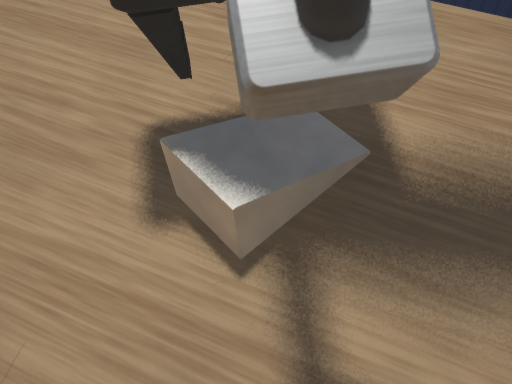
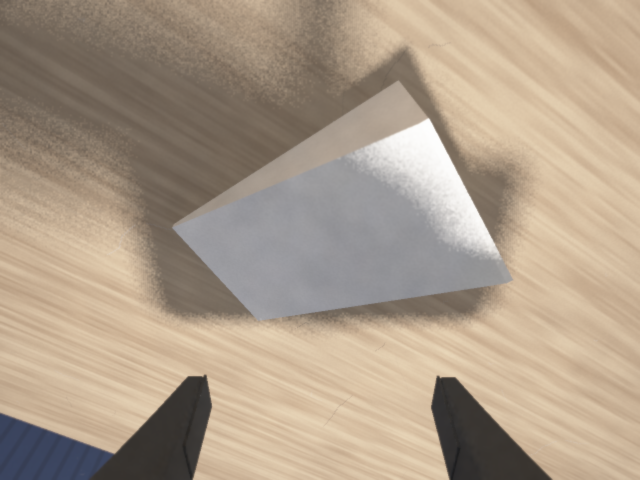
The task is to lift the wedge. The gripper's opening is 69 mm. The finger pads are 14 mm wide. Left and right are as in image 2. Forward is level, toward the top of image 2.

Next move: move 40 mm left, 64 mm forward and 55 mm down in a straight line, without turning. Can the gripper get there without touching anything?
No
